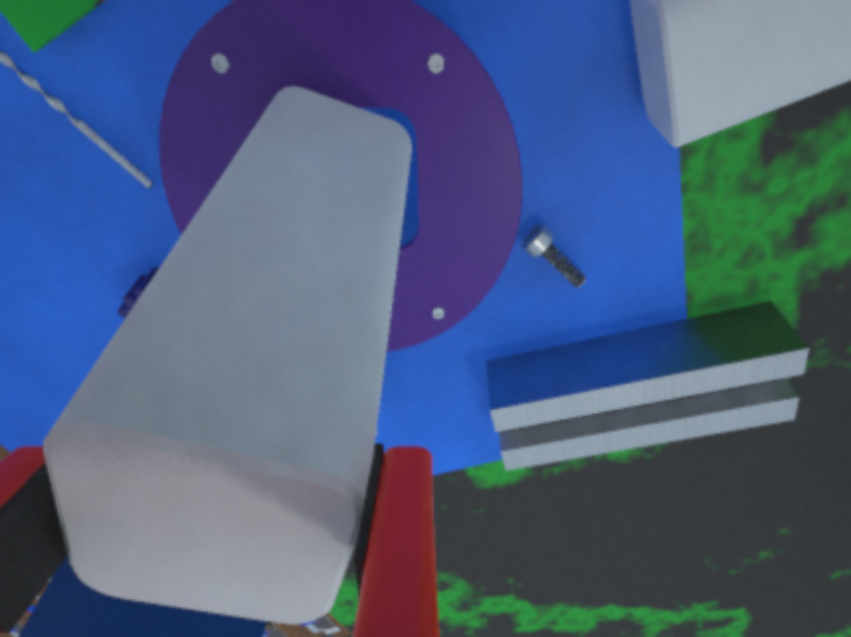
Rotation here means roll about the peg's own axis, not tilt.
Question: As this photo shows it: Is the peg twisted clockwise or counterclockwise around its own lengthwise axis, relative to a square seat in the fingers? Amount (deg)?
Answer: Clockwise, 18°
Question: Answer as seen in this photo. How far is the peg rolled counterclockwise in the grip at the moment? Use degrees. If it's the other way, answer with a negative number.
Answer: -18
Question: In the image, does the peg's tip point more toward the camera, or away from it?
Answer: Away
